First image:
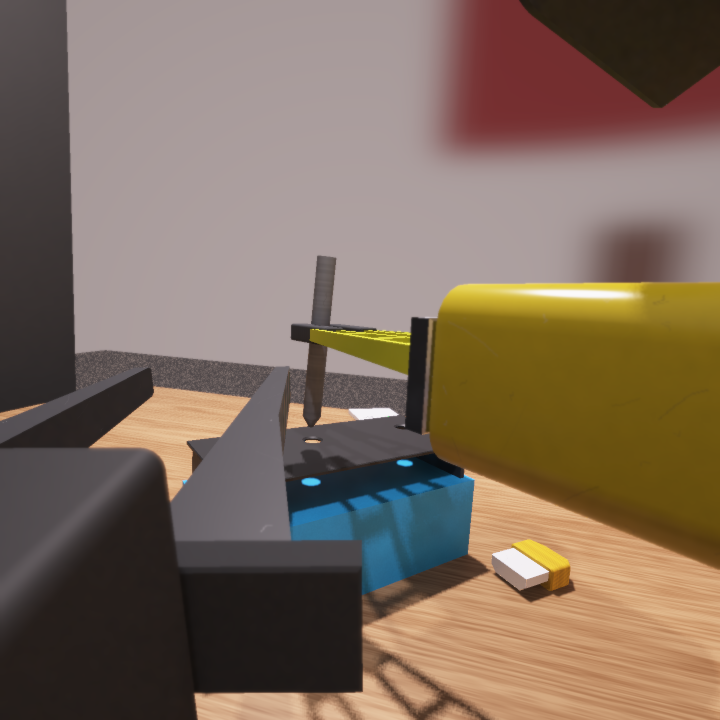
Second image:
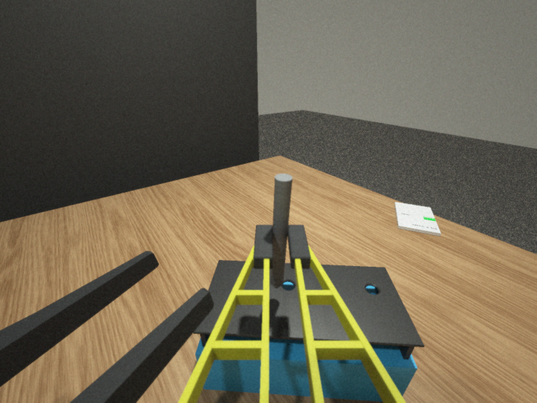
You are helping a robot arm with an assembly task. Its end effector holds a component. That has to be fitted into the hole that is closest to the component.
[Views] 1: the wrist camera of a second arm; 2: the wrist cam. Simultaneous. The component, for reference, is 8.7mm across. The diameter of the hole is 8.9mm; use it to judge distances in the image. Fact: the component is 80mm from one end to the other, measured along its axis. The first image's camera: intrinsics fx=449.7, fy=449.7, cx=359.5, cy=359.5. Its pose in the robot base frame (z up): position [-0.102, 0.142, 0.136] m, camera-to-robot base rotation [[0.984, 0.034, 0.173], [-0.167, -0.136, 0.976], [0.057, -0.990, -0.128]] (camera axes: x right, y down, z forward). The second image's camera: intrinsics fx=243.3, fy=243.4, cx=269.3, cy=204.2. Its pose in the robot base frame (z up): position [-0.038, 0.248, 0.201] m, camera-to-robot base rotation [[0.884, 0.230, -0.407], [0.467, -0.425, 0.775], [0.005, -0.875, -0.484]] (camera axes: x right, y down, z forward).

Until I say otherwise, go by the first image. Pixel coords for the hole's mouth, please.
x=312, y=439
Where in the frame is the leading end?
x=310, y=426
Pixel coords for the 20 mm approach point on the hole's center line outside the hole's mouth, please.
x=314, y=401
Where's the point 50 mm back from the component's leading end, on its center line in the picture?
x=320, y=322
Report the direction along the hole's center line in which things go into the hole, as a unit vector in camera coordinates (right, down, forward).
[-0.06, 0.99, 0.13]
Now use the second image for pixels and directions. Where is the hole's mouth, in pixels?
x=288, y=284
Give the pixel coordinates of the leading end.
x=276, y=286
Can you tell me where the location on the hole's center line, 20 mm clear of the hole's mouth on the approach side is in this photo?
x=289, y=264
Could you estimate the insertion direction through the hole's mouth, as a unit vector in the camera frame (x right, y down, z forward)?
[-0.01, 0.88, 0.48]
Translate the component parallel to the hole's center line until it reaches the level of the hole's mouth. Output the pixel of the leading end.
x=276, y=298
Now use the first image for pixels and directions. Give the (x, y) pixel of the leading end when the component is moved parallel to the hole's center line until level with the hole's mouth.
x=309, y=449
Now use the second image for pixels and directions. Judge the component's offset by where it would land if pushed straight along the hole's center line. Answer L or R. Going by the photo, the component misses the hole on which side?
L
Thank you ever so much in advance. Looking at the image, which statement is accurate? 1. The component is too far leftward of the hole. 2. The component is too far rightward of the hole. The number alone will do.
1
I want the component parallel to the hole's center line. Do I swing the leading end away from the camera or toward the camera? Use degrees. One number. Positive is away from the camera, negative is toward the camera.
-3
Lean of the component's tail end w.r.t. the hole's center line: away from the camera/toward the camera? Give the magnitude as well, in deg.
Toward, 3°
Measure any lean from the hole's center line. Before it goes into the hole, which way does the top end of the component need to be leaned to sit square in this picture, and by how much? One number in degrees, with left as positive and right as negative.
2°
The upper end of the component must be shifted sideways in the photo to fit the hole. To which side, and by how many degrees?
Left, 2°
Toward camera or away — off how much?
13 mm toward the camera.
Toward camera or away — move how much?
13 mm away from the camera.
